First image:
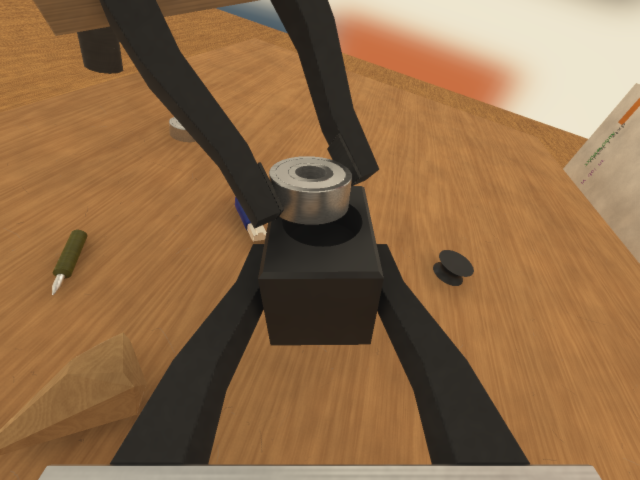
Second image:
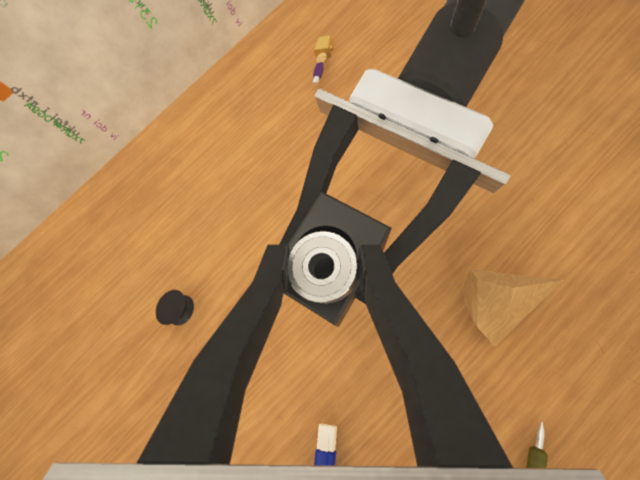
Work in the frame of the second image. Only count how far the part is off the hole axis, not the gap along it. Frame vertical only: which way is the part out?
Toward the bottom
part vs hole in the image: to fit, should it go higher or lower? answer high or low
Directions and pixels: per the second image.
high
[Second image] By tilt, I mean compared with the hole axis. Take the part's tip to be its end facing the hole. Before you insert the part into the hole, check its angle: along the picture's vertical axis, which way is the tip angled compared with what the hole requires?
Up
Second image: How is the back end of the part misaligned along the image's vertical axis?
Tilted down
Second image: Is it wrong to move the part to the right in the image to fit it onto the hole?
Yes
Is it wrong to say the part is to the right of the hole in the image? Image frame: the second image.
No
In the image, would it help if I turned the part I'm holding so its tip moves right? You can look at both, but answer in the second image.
No
